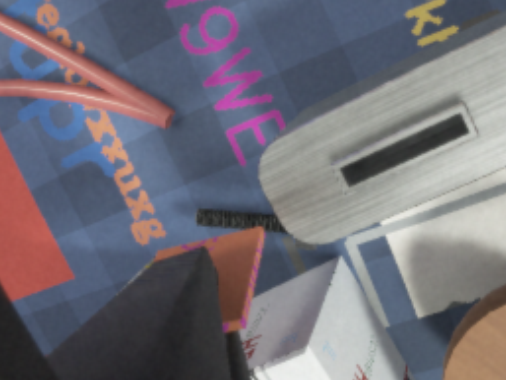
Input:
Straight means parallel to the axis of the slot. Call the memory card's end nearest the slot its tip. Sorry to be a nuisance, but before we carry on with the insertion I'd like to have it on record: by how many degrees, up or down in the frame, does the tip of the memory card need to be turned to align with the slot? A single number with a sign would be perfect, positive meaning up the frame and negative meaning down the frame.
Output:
-7.6°

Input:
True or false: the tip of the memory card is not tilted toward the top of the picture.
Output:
False

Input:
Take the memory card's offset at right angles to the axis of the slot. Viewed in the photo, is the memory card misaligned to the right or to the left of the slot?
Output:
Left

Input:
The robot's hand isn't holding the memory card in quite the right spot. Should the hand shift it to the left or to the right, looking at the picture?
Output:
It should shift it to the right.

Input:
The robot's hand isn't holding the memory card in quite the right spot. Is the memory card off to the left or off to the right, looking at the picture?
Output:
It's off to the left.

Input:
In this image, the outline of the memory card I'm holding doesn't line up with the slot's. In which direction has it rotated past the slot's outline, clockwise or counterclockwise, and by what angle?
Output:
Clockwise, 12.5°.

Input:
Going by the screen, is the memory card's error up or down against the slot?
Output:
The error is down on the screen.

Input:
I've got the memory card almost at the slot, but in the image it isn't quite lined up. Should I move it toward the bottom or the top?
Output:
top

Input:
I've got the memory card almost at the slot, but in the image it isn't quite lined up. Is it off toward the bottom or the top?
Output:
bottom

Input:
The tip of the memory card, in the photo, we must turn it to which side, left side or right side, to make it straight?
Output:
right
